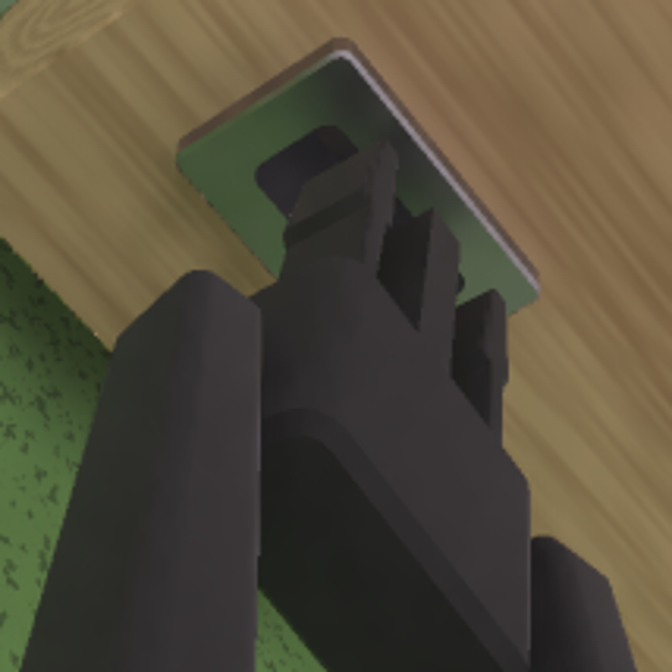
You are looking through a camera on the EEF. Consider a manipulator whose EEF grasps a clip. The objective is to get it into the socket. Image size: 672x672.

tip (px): (405, 244)
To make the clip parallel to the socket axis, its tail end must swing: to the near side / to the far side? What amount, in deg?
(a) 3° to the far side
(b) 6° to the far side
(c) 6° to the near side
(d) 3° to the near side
a
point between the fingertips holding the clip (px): (370, 454)
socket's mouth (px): (360, 230)
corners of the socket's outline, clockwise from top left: (246, 172), (332, 117), (472, 286), (387, 336)
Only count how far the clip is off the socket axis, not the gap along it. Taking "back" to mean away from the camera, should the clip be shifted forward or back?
back
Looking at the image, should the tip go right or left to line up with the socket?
left
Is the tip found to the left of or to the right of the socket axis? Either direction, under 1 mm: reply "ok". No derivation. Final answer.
right
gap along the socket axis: 7 mm
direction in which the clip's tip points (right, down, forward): [0.15, -0.37, 0.92]
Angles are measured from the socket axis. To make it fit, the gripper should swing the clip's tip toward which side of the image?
Left
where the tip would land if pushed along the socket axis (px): (402, 200)
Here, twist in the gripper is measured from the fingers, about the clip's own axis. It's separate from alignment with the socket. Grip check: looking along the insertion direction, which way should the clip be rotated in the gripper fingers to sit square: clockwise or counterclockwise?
Counterclockwise
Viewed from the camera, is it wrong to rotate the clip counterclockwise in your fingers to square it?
No
